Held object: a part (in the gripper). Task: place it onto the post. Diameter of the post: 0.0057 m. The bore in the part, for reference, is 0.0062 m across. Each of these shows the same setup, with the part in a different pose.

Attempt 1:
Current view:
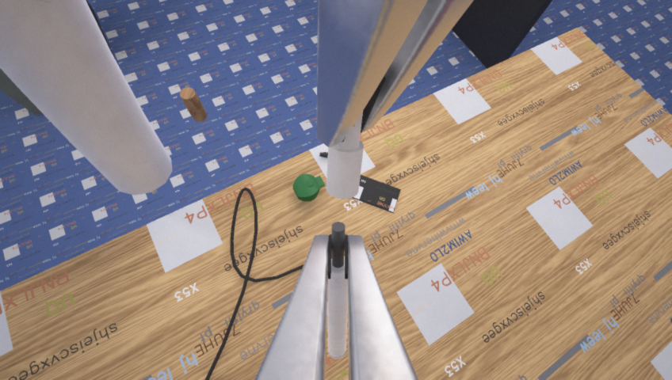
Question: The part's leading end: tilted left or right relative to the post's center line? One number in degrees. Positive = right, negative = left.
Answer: -3
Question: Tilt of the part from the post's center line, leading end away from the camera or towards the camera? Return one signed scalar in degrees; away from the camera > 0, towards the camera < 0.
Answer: -5
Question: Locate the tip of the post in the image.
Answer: (338, 226)
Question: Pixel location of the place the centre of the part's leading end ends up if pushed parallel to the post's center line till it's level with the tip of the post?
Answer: (341, 241)
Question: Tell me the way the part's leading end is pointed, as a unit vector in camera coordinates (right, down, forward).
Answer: [-0.08, 0.83, 0.56]
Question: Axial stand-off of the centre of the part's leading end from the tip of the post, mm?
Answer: 26.0 mm

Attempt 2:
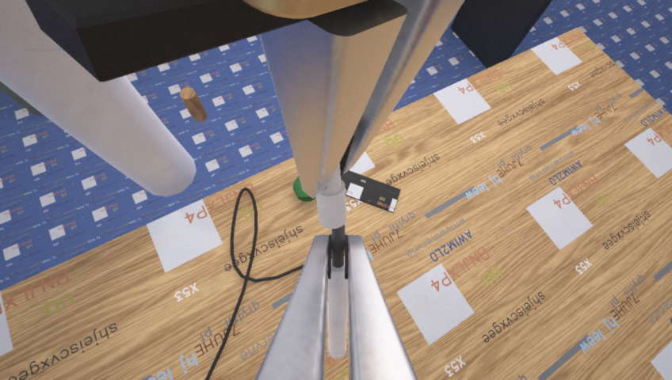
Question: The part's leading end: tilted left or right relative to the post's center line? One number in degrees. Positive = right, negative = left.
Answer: 3
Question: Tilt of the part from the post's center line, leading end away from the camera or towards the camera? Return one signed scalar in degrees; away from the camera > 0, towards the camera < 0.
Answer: 2
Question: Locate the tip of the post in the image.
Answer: (338, 226)
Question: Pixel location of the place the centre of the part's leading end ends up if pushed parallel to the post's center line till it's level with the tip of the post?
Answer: (333, 227)
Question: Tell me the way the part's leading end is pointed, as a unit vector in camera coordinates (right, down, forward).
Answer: [0.04, 0.76, 0.65]
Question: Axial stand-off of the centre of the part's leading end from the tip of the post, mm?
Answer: 4.8 mm

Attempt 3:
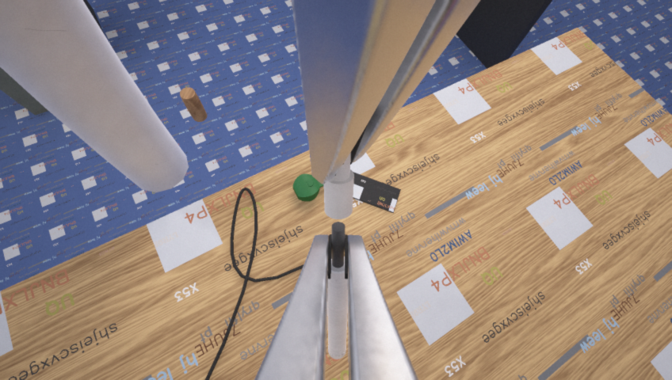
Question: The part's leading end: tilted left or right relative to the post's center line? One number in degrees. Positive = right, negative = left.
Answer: 0
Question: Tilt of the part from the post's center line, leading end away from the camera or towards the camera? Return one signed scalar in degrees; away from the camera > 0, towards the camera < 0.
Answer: 0
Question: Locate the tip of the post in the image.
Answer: (338, 226)
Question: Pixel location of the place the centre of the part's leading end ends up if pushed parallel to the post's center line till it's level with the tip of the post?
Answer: (338, 226)
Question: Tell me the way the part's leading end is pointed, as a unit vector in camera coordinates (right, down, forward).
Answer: [-0.02, 0.78, 0.63]
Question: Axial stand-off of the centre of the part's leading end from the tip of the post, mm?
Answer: 9.2 mm

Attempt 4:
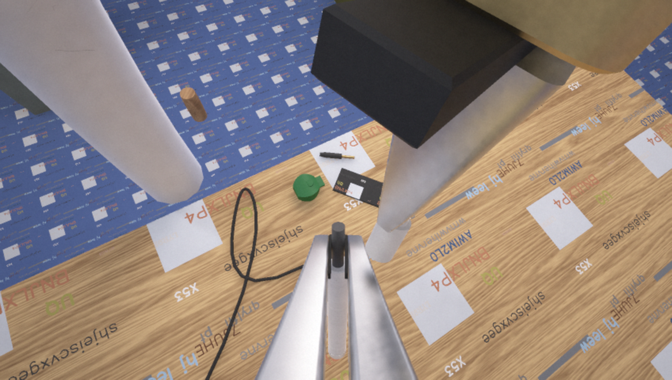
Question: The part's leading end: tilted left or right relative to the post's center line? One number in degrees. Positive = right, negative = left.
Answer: -15
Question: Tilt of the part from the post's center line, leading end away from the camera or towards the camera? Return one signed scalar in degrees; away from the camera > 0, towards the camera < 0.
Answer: -3
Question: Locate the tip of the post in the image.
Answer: (338, 226)
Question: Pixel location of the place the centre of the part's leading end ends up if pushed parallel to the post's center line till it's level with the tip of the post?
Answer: (378, 254)
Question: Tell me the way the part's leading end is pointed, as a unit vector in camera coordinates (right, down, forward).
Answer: [-0.29, 0.76, 0.58]
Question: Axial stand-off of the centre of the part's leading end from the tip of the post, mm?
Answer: 1.8 mm

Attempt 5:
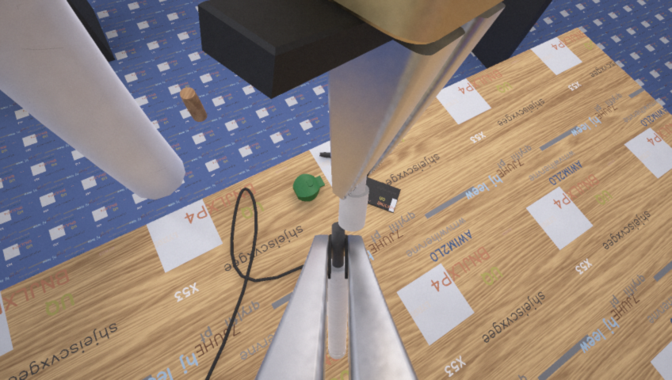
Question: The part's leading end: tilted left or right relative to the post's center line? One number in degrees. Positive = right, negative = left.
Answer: -2
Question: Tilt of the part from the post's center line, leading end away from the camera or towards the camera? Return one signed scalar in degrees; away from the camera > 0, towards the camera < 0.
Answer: -3
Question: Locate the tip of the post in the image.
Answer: (338, 226)
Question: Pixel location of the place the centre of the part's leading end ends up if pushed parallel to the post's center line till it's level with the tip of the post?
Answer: (351, 224)
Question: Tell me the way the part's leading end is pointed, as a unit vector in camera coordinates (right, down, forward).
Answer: [-0.06, 0.81, 0.59]
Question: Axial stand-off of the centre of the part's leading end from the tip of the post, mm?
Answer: 1.3 mm

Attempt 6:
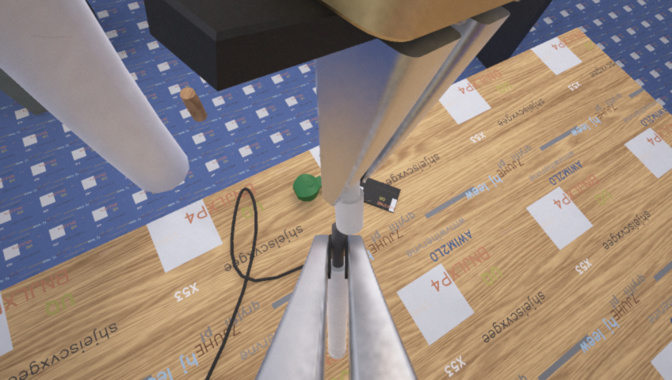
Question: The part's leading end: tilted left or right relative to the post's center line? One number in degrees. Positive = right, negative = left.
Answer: 2
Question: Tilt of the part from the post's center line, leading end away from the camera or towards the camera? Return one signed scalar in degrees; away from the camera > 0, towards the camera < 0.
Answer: 4
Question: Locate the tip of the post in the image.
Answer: (338, 226)
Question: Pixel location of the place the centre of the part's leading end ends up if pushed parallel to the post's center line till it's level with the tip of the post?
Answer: (349, 228)
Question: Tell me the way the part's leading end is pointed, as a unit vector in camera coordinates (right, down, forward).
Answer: [0.02, 0.74, 0.67]
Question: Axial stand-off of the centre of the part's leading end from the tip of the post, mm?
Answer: 1.9 mm

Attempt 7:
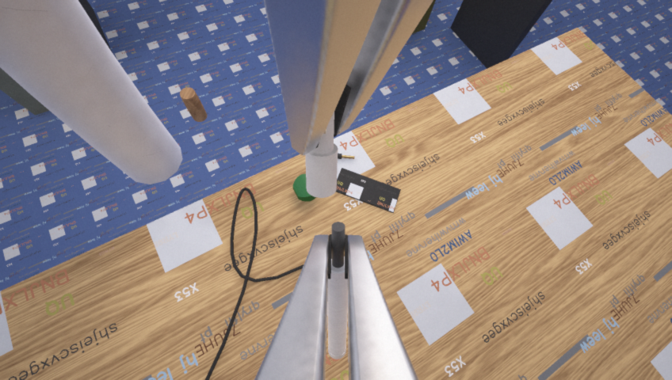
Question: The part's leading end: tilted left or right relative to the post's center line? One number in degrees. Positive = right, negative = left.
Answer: -2
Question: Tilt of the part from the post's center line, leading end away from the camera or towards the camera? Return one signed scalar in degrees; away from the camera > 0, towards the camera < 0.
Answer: -2
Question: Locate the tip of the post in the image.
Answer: (338, 226)
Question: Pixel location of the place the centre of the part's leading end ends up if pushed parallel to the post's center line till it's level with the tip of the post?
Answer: (322, 227)
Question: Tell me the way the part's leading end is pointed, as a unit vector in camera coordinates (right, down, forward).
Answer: [-0.05, 0.80, 0.60]
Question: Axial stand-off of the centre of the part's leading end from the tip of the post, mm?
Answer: 20.4 mm

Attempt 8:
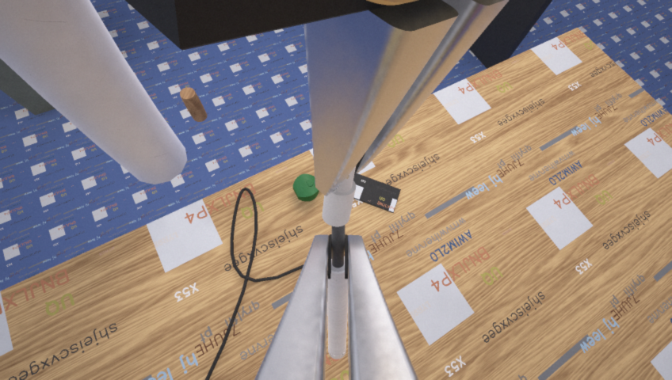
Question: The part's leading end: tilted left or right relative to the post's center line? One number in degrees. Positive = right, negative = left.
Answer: -6
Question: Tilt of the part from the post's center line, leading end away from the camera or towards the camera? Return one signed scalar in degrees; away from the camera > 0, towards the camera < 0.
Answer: 5
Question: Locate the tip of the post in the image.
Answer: (338, 226)
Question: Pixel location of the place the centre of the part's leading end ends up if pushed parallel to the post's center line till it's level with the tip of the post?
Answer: (335, 227)
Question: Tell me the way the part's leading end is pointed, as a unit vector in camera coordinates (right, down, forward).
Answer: [-0.13, 0.72, 0.69]
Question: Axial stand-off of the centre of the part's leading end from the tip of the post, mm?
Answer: 6.3 mm
